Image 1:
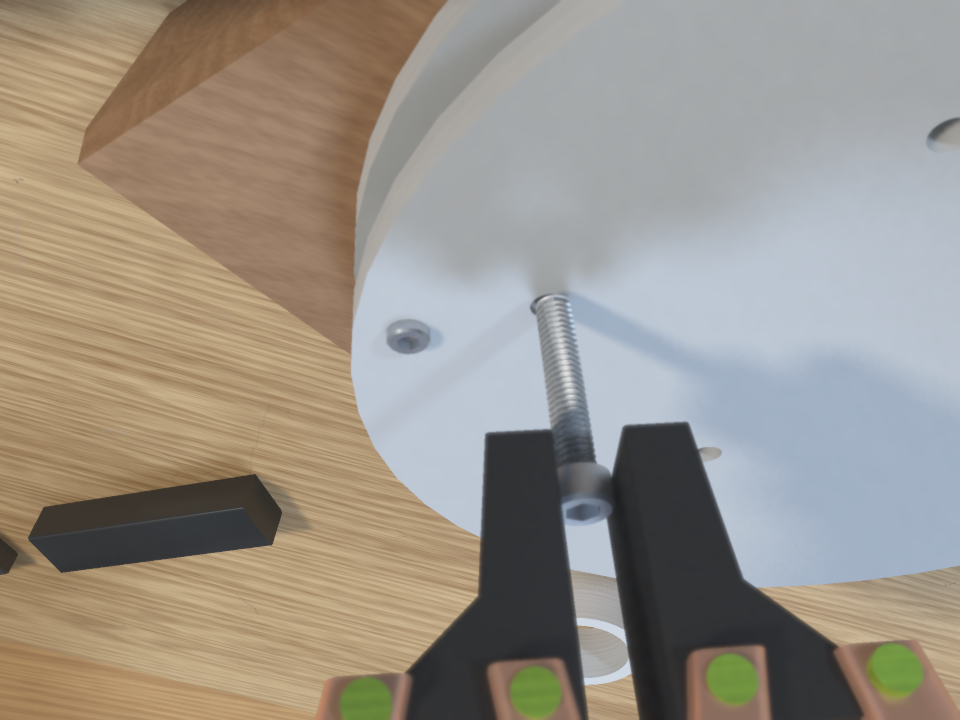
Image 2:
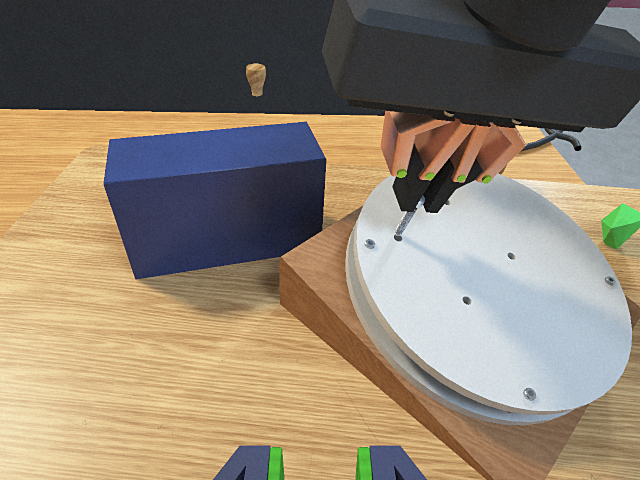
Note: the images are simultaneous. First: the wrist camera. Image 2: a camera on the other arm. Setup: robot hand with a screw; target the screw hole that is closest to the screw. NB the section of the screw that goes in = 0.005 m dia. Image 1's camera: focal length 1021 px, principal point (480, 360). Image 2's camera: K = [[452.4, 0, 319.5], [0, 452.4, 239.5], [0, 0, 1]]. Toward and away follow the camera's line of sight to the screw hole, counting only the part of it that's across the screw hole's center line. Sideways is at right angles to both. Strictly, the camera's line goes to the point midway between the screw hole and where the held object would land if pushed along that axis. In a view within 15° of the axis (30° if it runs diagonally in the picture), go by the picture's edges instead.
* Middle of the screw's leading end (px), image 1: (553, 305)
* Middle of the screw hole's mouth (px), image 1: (549, 306)
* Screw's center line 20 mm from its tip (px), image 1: (571, 432)
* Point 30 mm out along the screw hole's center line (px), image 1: (570, 506)
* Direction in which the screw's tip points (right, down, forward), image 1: [-0.07, -0.80, 0.59]
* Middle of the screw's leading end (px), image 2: (398, 233)
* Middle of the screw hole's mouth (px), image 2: (398, 237)
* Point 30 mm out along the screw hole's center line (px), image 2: (417, 205)
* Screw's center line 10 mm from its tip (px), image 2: (404, 222)
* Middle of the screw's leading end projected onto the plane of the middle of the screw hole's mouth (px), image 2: (397, 234)
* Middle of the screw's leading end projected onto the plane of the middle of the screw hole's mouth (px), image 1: (552, 295)
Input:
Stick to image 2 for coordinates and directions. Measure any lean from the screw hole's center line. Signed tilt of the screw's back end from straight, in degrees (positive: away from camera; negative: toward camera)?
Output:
+2.5°
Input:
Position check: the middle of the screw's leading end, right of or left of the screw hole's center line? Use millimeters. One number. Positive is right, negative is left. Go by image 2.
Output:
-1.3
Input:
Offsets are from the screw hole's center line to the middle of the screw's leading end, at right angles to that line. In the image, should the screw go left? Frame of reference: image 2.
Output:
No
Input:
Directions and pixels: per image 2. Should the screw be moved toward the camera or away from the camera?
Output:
toward the camera
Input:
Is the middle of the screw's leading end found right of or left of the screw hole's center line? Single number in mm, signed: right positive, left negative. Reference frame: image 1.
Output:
0.5
